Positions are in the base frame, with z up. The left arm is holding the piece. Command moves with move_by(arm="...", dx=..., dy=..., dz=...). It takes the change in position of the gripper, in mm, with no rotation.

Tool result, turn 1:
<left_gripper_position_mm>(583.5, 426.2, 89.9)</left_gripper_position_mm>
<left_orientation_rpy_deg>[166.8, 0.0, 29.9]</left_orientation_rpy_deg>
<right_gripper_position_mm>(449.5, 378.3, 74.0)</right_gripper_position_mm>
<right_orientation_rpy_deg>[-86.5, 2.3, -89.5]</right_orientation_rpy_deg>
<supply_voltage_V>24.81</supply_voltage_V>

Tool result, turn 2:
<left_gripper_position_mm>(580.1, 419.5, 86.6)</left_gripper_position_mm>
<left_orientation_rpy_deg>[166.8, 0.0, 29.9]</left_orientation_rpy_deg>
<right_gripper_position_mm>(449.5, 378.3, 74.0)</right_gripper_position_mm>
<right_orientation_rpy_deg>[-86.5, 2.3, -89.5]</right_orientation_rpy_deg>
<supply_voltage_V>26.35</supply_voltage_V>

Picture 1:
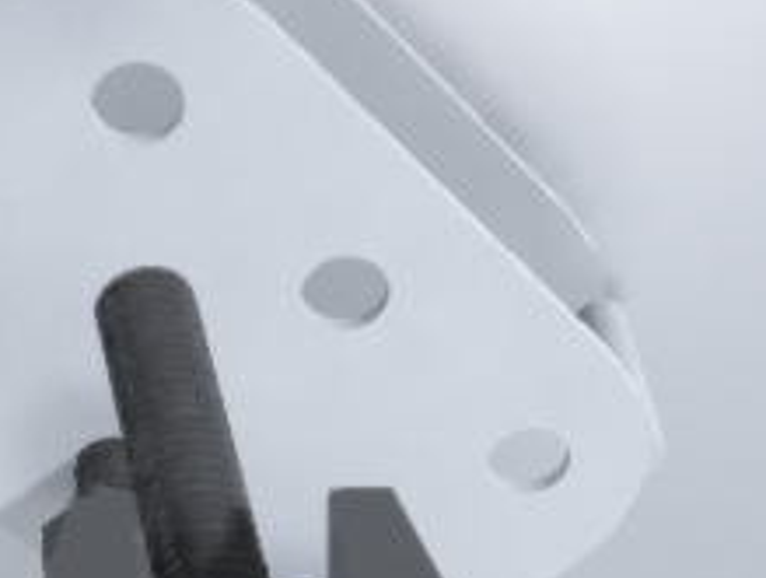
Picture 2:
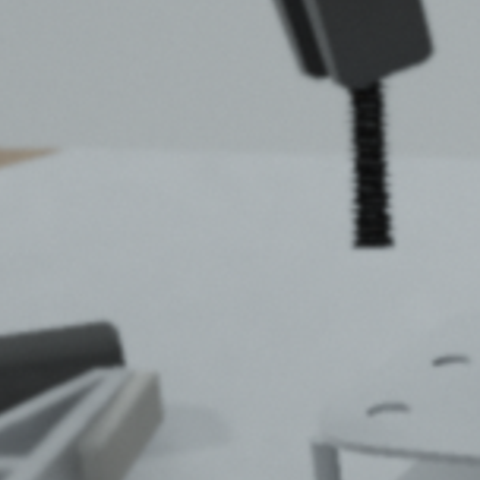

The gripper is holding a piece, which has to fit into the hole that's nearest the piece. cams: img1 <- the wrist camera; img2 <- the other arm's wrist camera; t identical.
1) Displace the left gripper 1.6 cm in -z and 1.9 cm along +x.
move_by(arm="left", dx=19.0, dy=0.0, dz=-16.0)
